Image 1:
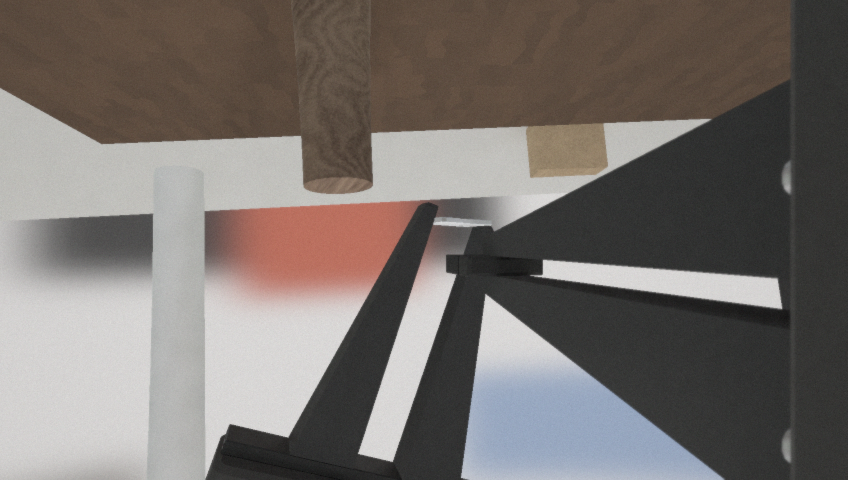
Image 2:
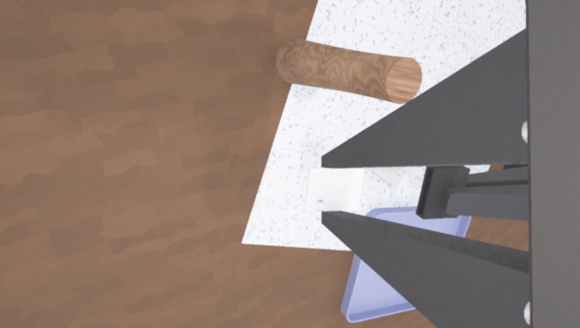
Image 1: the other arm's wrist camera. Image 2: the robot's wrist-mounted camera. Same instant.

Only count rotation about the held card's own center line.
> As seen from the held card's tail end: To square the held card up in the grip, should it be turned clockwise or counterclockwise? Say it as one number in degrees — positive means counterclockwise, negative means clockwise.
16.1

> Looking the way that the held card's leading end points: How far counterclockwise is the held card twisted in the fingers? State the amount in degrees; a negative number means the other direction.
-16.1

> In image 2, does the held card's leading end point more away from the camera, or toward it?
away

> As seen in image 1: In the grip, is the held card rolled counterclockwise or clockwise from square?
counterclockwise

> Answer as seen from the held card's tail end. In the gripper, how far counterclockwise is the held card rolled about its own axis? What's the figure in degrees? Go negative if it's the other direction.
-16.1
